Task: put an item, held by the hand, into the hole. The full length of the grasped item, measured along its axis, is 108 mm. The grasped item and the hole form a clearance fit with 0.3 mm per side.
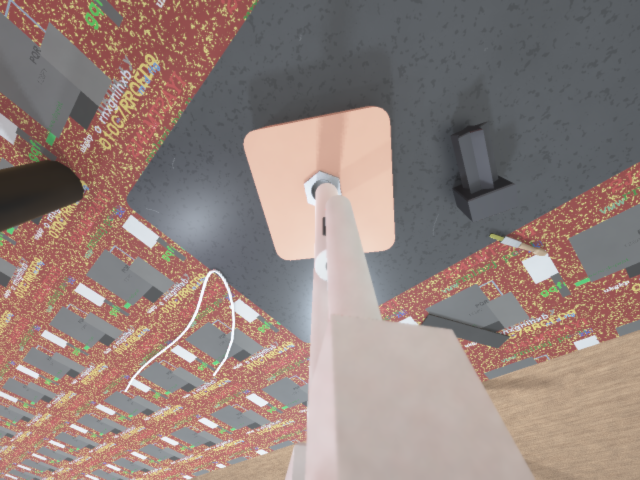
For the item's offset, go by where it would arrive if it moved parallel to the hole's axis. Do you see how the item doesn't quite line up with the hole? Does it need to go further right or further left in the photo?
It needs to go further left.
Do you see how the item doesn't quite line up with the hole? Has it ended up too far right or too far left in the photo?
It's ended up too far right.
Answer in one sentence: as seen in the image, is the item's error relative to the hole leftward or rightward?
Its error is rightward.
